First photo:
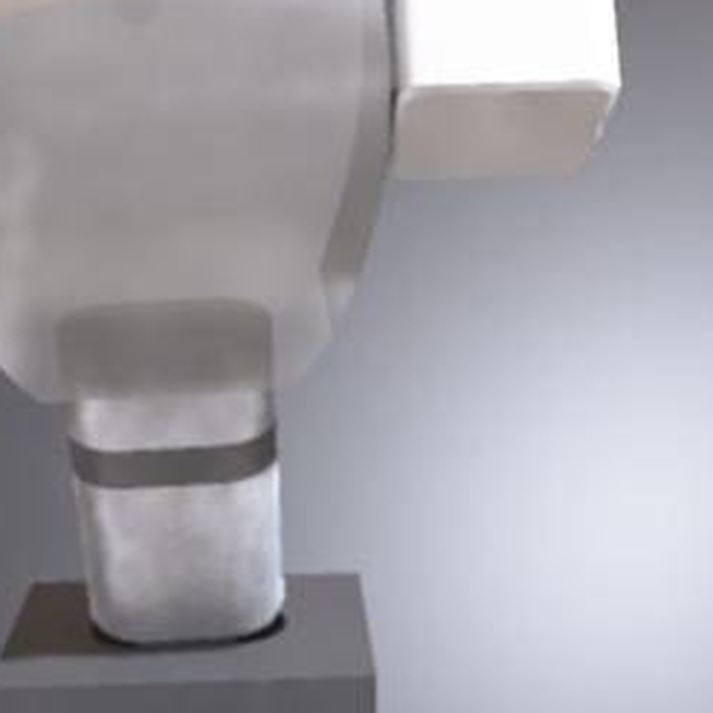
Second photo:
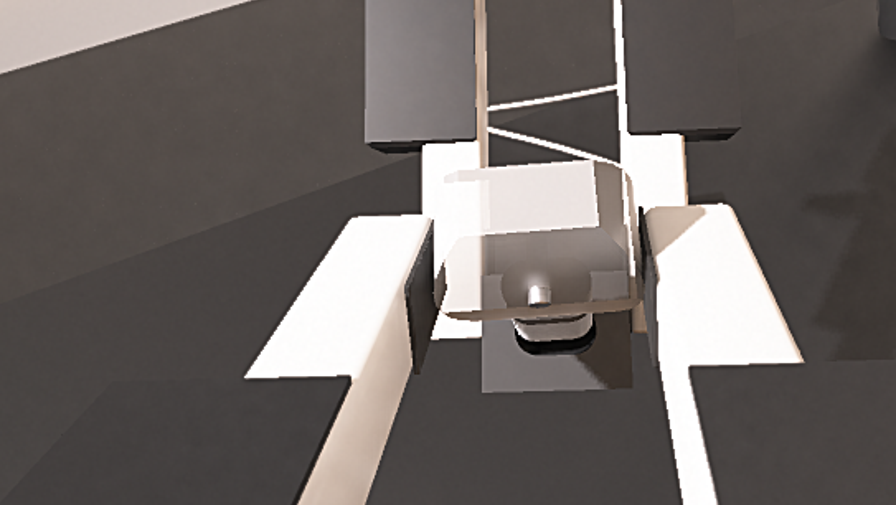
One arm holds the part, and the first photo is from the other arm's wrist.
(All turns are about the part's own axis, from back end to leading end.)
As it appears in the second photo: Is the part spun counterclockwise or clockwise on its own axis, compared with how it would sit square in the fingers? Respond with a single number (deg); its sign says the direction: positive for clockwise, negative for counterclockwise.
-2
